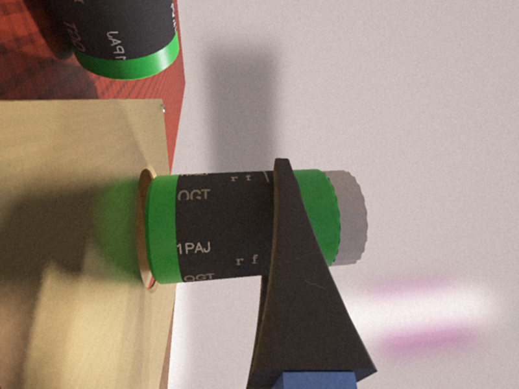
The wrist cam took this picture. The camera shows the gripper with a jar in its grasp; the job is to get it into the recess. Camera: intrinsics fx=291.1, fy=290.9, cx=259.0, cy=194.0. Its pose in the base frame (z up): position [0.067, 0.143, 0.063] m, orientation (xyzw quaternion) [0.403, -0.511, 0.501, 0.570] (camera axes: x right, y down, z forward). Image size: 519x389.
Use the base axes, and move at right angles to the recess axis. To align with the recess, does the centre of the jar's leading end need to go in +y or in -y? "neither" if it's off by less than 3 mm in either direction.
neither

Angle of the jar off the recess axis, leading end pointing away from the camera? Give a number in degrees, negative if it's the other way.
1

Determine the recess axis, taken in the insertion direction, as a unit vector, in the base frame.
[0.00, 0.00, -1.00]

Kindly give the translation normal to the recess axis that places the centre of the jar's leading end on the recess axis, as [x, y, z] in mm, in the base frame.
[0.8, -0.9, 0.0]

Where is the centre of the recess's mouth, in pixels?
(152, 227)

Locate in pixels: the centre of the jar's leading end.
(157, 229)

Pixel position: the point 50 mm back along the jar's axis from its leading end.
(266, 221)

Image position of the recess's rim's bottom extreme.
(154, 287)

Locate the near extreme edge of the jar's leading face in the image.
(144, 230)

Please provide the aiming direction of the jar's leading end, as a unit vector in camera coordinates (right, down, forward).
[-0.99, 0.05, -0.14]

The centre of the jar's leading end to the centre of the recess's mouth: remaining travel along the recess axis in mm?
2.0 mm

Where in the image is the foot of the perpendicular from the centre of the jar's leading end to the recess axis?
(157, 226)

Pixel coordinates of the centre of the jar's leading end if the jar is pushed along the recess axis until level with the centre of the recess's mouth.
(152, 229)
